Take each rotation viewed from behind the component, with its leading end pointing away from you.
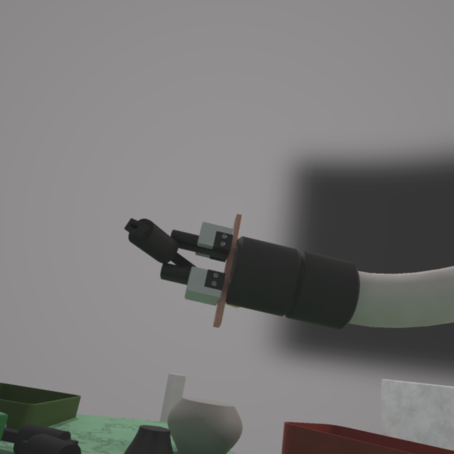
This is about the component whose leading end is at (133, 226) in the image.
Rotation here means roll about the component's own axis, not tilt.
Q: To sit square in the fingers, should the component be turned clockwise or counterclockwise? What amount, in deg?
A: Clockwise, 22 degrees
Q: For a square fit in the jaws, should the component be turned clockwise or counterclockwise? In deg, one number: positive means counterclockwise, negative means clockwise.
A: -22
